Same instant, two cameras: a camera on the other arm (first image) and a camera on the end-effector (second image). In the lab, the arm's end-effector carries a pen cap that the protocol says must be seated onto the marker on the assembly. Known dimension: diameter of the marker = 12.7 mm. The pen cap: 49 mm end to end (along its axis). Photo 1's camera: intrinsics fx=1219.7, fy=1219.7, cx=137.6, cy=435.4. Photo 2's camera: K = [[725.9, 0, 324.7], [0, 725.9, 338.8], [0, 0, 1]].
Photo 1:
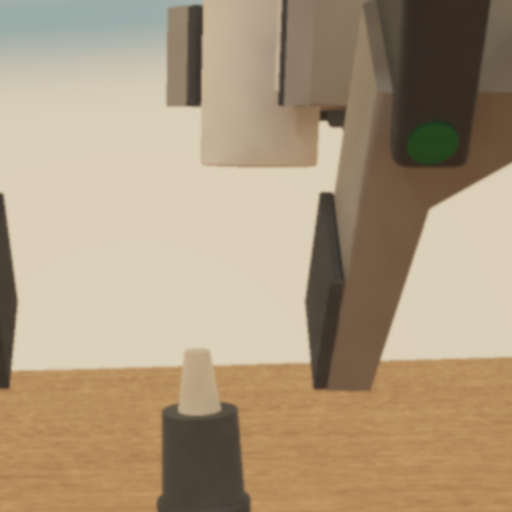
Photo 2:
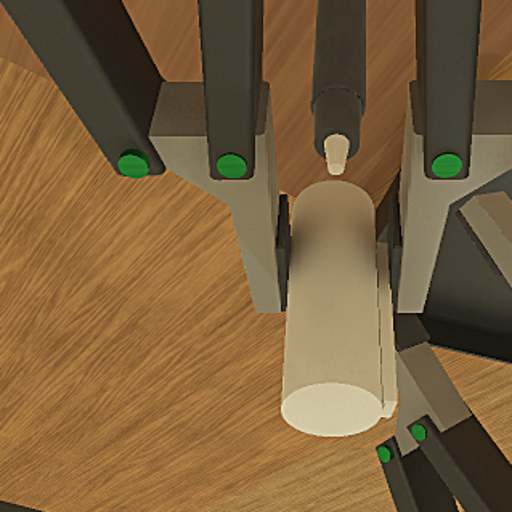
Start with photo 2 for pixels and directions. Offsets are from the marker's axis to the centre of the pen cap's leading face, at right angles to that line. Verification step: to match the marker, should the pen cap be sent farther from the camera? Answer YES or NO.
YES

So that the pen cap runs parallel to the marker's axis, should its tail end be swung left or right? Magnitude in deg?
1° left

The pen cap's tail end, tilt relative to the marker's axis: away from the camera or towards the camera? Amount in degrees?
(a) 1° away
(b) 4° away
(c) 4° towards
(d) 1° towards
c

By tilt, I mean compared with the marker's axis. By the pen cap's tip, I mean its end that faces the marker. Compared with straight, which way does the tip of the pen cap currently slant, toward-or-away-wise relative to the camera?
Away from the camera
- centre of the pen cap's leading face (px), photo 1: (258, 165)
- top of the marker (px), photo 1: (197, 350)
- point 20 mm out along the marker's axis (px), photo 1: (191, 212)
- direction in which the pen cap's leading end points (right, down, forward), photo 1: [-0.01, 0.97, 0.25]
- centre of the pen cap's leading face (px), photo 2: (333, 211)
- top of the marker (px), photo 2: (335, 169)
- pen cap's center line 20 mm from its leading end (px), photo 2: (332, 282)
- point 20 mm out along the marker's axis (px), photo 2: (333, 231)
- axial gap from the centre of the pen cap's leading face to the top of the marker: 26 mm
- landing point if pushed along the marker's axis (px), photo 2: (336, 128)
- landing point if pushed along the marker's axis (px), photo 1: (263, 338)
